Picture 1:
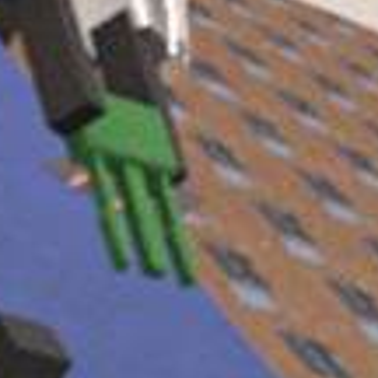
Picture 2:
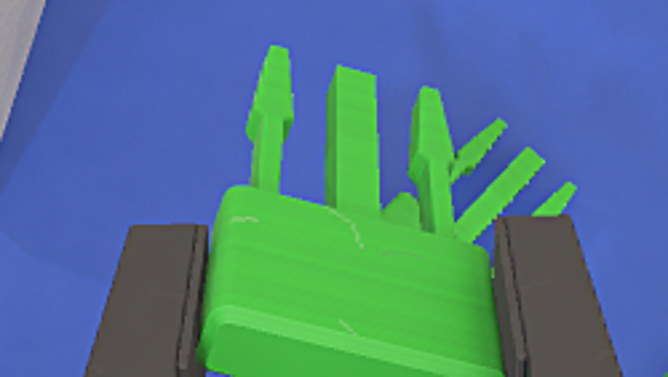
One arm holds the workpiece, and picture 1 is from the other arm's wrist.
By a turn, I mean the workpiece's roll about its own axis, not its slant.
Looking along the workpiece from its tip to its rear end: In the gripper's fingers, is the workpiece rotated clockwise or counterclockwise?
counterclockwise
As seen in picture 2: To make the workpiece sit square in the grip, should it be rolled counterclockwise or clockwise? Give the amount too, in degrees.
counterclockwise, 18°
